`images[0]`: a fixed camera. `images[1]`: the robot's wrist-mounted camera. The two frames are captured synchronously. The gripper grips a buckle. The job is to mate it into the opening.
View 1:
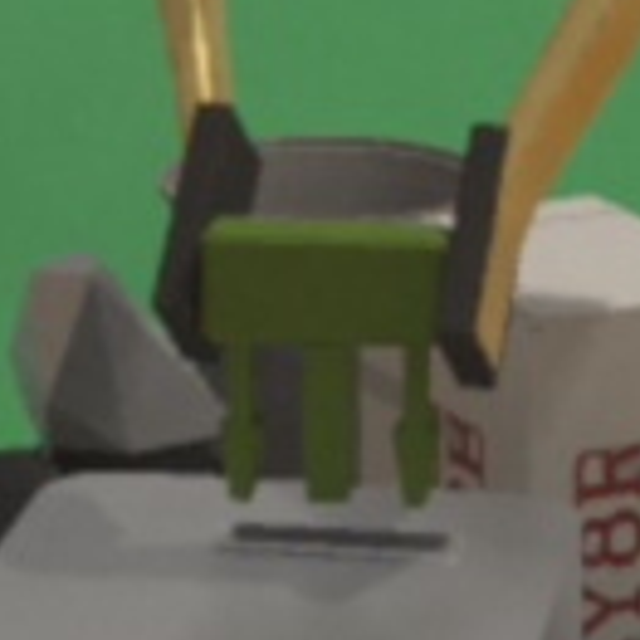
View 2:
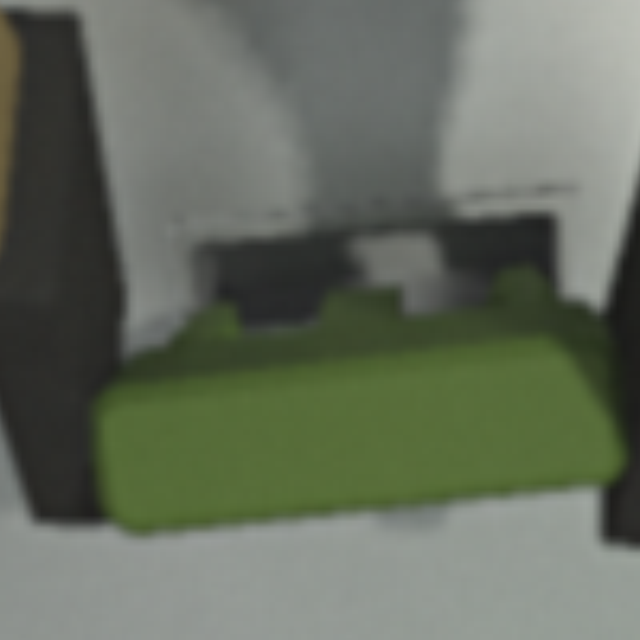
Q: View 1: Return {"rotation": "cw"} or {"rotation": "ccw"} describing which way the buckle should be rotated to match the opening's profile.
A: {"rotation": "cw"}
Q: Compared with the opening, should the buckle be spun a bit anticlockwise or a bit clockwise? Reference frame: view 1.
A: clockwise
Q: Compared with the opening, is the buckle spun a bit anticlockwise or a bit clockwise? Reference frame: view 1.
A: anticlockwise
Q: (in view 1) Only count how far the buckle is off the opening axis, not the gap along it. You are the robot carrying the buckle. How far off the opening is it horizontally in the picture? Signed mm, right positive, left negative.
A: -1 mm
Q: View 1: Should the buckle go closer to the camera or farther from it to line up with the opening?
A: Farther
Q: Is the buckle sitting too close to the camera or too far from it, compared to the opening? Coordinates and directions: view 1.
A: Too close
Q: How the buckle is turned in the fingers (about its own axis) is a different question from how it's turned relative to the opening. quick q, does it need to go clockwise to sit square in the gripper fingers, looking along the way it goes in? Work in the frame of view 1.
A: yes
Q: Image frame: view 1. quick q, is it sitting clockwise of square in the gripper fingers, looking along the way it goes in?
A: no
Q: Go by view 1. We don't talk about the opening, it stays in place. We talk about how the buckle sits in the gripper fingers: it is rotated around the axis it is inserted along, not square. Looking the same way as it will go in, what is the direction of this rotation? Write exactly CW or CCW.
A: CCW
